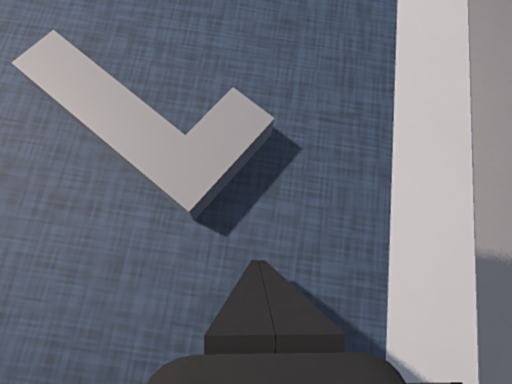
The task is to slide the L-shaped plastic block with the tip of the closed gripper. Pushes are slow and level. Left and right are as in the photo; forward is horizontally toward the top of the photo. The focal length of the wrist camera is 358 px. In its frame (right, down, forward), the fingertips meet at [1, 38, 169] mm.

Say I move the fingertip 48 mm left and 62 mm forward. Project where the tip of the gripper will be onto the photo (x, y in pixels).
[163, 150]

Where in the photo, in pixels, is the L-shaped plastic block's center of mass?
[147, 126]

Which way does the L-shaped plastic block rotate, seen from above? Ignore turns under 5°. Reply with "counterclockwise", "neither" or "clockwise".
neither
